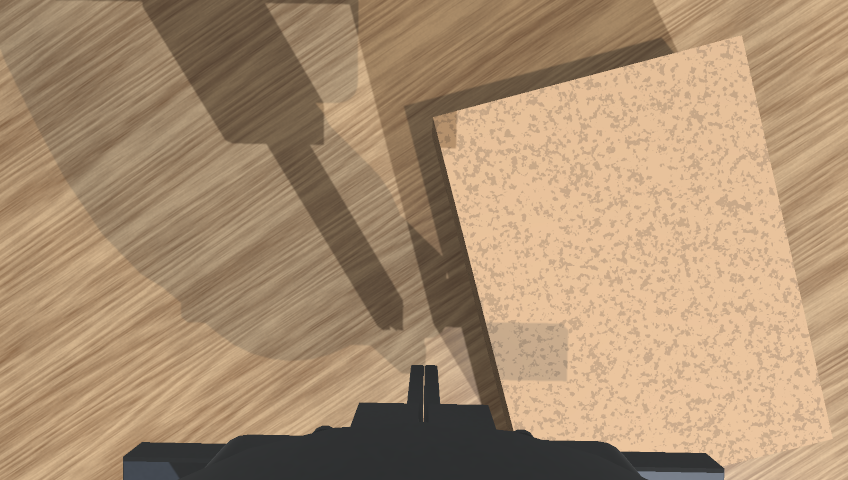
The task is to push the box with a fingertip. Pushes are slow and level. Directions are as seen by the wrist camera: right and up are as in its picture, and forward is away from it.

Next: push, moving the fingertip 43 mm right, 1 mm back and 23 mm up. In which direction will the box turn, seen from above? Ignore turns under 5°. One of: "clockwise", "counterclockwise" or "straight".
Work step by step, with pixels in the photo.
The push goes from (424, 379) to (564, 303).
In the photo, it goes mostly right.
The center of mass is at (615, 274). Projected to the push's height, it's at (610, 273).
The push's line passes through the center of mass.
Pushing right, through the center of mass, slides it with almost no turn.
Answer: straight

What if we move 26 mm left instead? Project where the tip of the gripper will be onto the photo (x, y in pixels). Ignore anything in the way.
(340, 379)
